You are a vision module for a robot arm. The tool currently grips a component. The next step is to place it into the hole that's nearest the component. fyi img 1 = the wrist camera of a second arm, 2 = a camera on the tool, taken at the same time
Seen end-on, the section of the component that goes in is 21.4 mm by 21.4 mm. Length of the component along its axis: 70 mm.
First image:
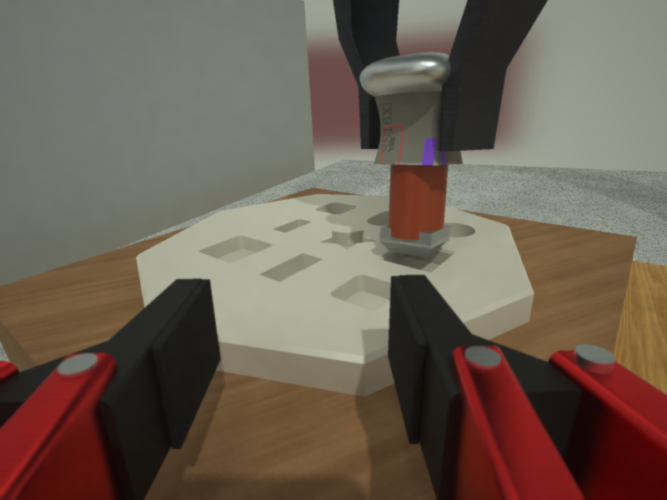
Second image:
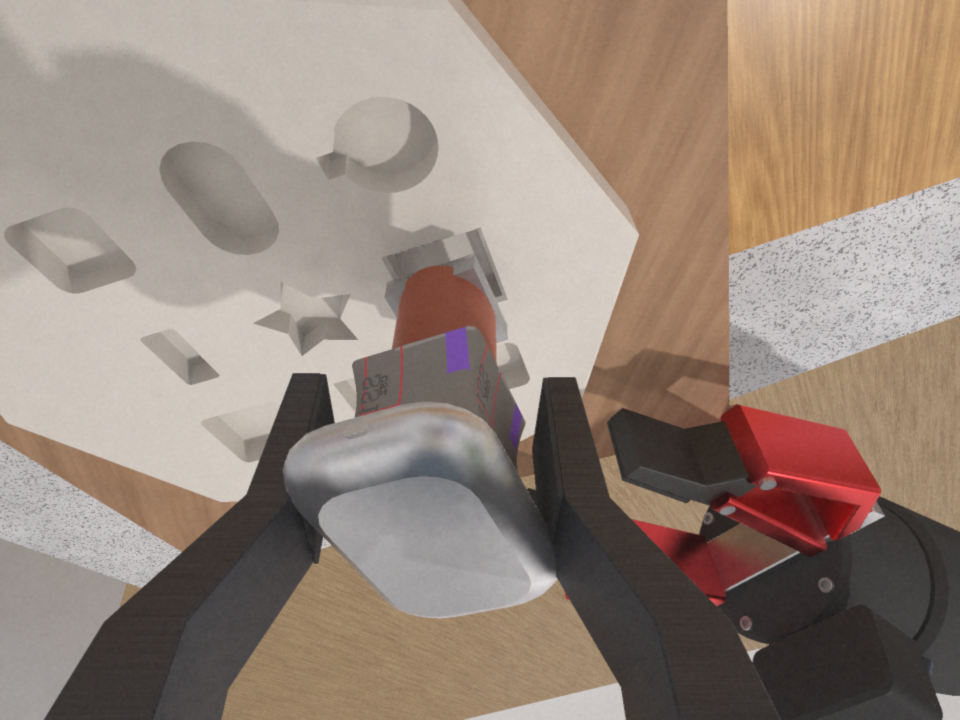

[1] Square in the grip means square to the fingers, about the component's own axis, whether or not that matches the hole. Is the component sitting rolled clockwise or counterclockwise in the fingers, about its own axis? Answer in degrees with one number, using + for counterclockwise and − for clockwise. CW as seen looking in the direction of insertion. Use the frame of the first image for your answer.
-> 24

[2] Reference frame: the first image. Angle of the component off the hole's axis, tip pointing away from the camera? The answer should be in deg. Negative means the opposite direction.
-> -9

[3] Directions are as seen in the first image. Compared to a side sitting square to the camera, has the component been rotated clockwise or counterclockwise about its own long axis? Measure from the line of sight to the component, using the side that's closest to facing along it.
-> Clockwise

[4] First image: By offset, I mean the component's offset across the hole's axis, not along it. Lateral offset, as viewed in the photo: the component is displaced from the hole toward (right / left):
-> Left

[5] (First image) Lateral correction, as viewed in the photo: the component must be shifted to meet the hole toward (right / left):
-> Right

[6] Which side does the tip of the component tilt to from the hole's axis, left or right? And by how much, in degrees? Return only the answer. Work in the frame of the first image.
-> Left, 1°

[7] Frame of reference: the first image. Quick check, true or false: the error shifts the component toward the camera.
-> True

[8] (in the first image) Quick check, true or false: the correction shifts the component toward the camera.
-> False

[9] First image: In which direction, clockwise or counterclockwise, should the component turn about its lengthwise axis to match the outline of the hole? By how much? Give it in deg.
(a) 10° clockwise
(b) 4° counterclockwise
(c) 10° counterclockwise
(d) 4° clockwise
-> d
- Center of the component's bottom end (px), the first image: [414, 250]
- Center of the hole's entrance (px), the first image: [416, 255]
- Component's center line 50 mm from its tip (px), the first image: [421, 123]
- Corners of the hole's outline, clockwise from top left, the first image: [380, 258], [406, 241], [452, 252], [429, 271]
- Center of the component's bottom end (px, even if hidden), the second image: [449, 292]
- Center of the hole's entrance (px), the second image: [447, 279]
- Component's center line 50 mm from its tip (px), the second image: [438, 455]
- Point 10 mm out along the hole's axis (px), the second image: [449, 308]
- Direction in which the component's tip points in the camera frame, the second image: [0.01, -0.66, 0.75]
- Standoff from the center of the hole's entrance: 2.6 mm
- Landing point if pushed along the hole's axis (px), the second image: [448, 285]
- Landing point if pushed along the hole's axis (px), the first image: [414, 256]
